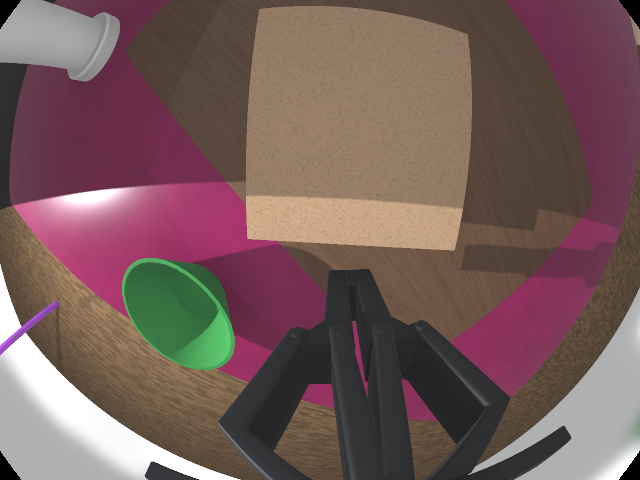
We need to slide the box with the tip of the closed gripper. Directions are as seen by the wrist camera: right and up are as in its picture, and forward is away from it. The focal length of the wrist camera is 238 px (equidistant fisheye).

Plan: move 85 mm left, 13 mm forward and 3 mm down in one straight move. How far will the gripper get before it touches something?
All the way

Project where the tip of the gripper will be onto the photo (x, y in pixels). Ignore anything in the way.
[218, 285]
